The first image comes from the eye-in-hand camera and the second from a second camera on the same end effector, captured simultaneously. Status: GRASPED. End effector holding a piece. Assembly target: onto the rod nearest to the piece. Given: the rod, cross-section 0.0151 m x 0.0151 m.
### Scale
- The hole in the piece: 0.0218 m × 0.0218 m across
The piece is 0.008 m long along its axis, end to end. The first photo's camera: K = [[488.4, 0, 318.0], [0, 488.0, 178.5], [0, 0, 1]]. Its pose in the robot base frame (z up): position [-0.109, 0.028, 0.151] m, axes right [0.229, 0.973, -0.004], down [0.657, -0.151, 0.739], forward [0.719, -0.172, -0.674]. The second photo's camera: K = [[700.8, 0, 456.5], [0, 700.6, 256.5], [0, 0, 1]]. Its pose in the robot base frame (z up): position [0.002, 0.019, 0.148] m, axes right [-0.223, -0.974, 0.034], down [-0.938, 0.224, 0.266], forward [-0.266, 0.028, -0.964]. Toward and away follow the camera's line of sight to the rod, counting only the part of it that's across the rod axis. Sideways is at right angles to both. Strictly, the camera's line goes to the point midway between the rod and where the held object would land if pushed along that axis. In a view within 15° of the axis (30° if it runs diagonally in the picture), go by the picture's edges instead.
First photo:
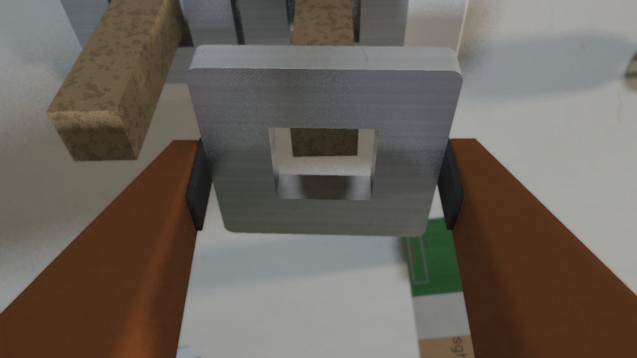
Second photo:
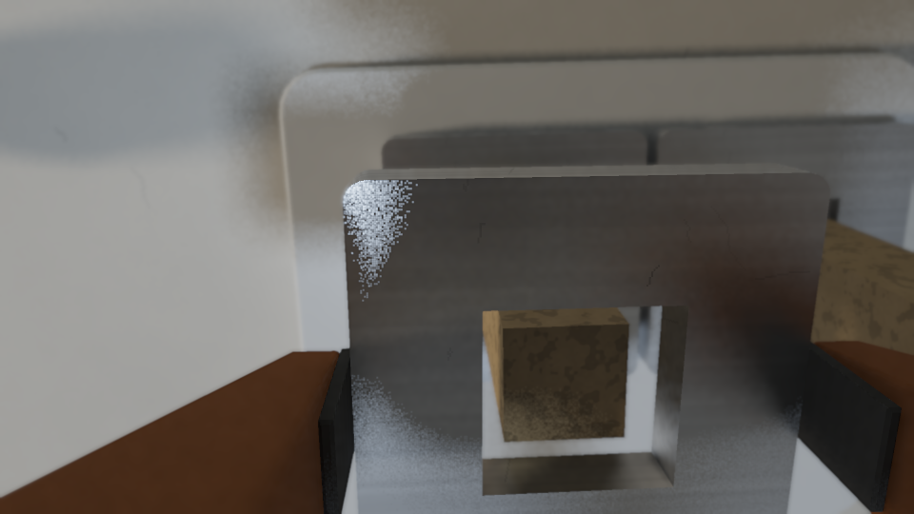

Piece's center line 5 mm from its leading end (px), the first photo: [323, 157]
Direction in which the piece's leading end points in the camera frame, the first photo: [0.04, -0.74, 0.67]
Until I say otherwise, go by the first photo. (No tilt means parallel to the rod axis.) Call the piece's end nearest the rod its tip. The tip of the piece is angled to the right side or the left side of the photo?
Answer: It is angled to the right side.
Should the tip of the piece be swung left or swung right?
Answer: It should be swung left.
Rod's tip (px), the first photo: [324, 132]
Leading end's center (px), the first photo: [324, 141]
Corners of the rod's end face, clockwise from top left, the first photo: [287, 106], [359, 104], [357, 155], [292, 157]
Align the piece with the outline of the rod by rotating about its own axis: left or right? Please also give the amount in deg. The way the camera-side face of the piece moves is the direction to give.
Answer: 1.2° left
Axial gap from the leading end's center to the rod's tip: 1.0 mm
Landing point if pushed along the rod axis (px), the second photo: [565, 369]
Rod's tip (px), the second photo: [565, 384]
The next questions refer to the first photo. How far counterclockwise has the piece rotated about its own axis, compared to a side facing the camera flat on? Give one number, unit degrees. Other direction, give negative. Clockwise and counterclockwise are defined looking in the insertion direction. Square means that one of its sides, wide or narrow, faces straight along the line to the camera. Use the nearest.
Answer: 1.8
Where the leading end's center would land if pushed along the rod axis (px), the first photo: [324, 138]
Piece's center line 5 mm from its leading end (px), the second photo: [576, 392]
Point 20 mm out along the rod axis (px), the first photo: [324, 201]
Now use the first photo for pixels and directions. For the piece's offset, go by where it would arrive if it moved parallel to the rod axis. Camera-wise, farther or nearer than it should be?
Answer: Farther
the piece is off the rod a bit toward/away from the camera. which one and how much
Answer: away, 1.9 mm
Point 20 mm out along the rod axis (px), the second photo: [604, 478]
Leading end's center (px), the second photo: [567, 373]
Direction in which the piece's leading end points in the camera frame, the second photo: [-0.07, -0.26, 0.96]
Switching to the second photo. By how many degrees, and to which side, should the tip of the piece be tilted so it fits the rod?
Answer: 1.8° to the right
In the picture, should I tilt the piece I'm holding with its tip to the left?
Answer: No
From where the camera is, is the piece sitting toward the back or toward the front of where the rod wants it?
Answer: front
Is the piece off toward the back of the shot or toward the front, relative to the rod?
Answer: Toward the front
